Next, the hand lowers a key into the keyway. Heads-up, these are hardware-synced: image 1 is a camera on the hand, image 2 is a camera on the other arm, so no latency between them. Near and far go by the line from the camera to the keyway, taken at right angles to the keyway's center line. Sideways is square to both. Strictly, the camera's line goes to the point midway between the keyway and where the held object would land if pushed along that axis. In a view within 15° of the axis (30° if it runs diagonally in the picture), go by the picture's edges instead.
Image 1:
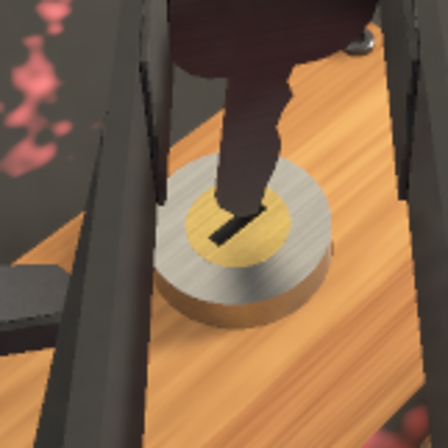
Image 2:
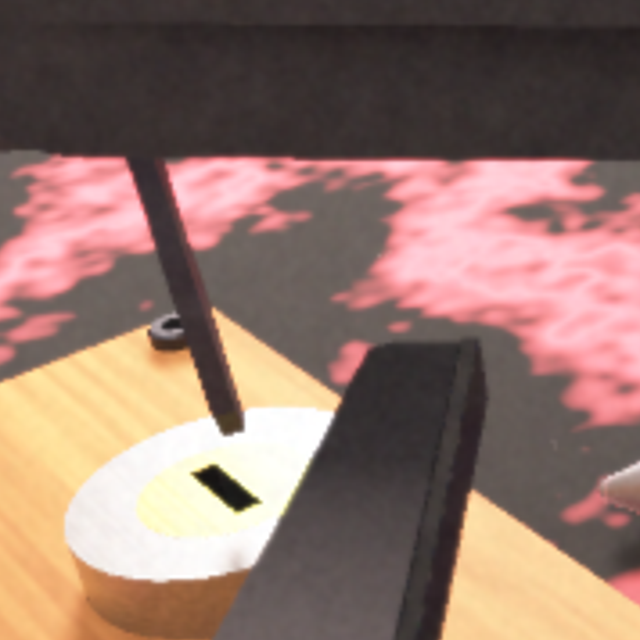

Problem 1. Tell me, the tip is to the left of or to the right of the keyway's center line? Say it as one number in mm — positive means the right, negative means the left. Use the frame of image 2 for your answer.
2.0
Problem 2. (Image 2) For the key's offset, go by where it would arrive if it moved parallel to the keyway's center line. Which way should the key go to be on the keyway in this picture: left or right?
left
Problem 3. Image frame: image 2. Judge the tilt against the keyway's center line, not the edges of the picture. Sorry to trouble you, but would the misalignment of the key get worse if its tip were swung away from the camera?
No
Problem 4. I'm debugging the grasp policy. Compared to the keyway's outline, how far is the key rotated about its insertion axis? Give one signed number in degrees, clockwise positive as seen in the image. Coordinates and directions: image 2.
23°
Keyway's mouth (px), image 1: (237,222)
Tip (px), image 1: (245,210)
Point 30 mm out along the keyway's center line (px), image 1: (225,77)
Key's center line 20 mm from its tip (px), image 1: (259,103)
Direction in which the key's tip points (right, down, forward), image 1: [-0.11, 0.81, 0.58]
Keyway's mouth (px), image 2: (225,488)
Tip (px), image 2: (234,429)
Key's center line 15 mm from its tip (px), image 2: (179,261)
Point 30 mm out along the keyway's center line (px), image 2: (128,161)
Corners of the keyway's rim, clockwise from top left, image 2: (188,474), (215,462), (264,502), (236,515)
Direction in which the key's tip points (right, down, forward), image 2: [0.18, 0.90, 0.39]
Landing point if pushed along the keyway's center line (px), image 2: (248,479)
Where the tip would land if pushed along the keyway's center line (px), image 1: (247,232)
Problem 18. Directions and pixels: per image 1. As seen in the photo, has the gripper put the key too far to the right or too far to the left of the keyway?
It has put it too far to the right.
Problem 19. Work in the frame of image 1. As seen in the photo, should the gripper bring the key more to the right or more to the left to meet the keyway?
It should bring it more to the left.
